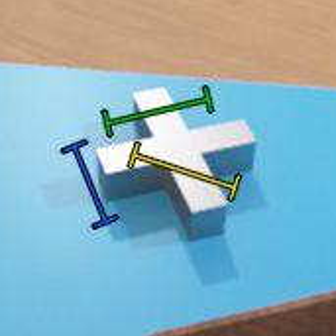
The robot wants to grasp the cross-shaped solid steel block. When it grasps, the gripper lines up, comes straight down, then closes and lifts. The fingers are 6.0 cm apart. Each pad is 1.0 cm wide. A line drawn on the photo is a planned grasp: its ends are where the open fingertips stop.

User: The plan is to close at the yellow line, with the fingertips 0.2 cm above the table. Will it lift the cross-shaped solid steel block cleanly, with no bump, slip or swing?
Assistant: Yes.
